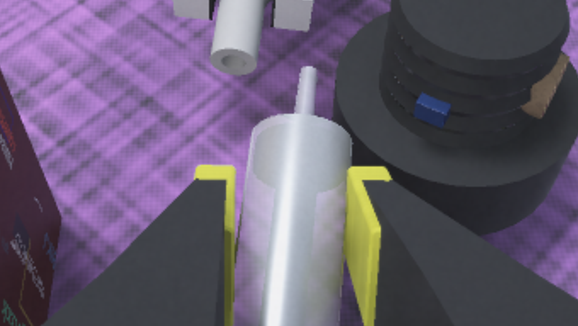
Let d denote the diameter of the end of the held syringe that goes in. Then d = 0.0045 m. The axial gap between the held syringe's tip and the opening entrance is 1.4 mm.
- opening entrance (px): (233, 62)
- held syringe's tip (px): (309, 71)
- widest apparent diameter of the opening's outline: 24 px
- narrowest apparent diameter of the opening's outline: 13 px
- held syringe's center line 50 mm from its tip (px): (286, 284)
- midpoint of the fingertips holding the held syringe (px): (290, 209)
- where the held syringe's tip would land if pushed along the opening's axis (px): (309, 65)

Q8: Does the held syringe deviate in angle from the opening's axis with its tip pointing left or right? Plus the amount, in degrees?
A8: right, 0.2 degrees

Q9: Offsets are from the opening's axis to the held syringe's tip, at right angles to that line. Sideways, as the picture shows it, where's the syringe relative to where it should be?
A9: Too far right

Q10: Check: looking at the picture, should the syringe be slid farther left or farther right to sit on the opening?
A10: Farther left

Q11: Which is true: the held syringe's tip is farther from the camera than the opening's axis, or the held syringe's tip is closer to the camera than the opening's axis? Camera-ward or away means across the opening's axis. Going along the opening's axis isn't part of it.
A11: closer

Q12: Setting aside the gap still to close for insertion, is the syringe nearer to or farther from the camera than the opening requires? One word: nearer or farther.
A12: nearer

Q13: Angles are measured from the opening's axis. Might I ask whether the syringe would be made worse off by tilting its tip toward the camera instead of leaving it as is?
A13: No

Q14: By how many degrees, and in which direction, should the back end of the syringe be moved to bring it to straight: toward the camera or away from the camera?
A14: 2.6°, away from the camera
